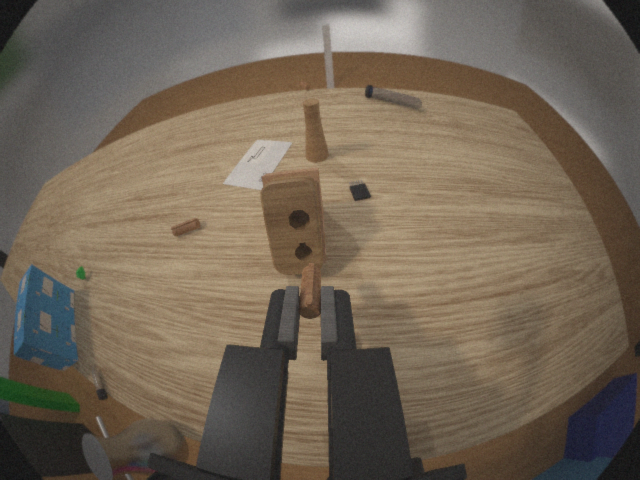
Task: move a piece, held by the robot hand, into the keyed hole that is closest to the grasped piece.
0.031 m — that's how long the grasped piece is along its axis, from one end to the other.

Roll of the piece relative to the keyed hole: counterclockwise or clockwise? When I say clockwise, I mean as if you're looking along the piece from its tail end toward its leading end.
Clockwise
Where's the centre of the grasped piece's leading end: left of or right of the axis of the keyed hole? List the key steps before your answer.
Leading end at [311, 272], keyed hole at [303, 253]
Gap along the axis ≈ 27.1 mm
Pushed straight in, it lands at [313, 250]
Its miss has a component of 9.4 px right
Scale that way ≈ 1.44 px/mm
Offset = 9.4 / 1.44 = 6.5 mm
Final answer: Right
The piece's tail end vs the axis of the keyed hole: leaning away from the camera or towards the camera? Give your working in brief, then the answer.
If it were straight, the piece would be seen about 33° from end-on
It's seen about 40° from end-on
Its tail end leans 40 - 33 = 7° away from the camera, so its leading end points towards the camera
Final answer: Away
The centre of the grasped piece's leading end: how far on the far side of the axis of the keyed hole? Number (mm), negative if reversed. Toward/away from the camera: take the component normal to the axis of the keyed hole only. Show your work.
Leading end at [311, 272], keyed hole at [303, 253]
Gap along the axis ≈ 27.1 mm
Pushed straight in, it lands at [313, 250]
Its miss has a component of 3.4 px towards the camera
Scale that way ≈ 1.27 px/mm
Offset = 3.4 / 1.27 = 2.7 mm
Final answer: -2.7
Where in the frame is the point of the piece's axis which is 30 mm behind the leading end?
[309, 310]
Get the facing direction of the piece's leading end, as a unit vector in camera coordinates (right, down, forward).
[0.00, -0.51, 0.86]
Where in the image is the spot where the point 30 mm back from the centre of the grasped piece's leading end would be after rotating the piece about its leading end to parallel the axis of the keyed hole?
[308, 305]
